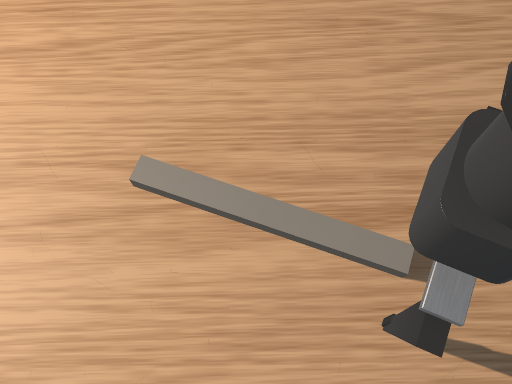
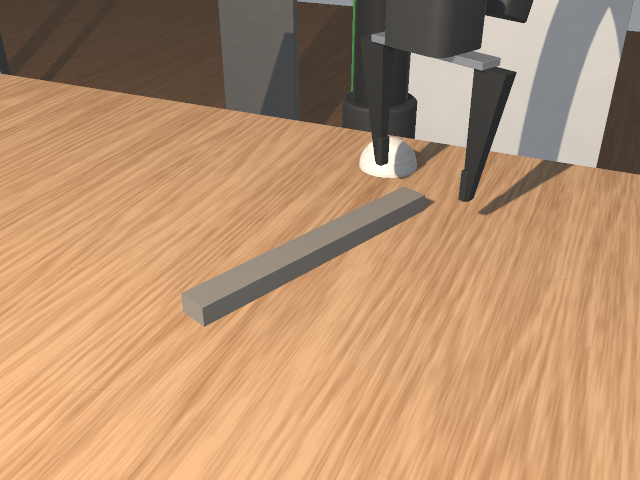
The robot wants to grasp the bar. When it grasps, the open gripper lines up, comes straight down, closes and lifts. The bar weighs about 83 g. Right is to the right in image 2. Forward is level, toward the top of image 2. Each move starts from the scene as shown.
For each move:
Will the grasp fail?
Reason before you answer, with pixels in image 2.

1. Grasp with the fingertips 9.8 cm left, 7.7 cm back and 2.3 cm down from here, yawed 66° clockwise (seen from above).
Open fingertips: [281, 276] and [330, 224]
Their height above the table: 0.7 cm
Way in: a finger hits the bar at [274, 266].
Answer: Yes.

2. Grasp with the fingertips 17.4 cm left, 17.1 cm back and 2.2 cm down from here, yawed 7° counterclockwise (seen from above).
Open fingertips: [151, 294] and [236, 348]
Their height above the table: 0.8 cm
Way in: clear.
Between the pads: nothing. They close 0.4 cm to the side of it.
Answer: Yes.

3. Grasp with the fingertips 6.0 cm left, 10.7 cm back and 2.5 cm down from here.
Open fingertips: [318, 248] and [400, 297]
Their height above the table: 0.6 cm
Way in: a finger hits the bar at [322, 236].
Answer: Yes.
